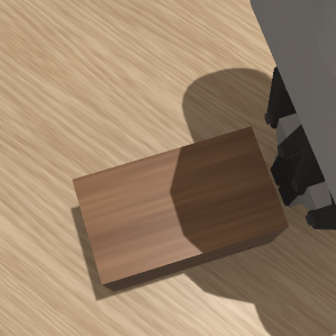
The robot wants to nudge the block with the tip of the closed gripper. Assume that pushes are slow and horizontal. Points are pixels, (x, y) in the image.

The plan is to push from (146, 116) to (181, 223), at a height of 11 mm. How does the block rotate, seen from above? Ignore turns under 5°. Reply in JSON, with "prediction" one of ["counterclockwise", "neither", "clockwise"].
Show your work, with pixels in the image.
In the image, it goes mostly down.
The center of mass is at (179, 213).
The push's line passes through the center of mass.
Pushing down, through the center of mass, slides it with almost no turn.
Answer: {"prediction": "neither"}
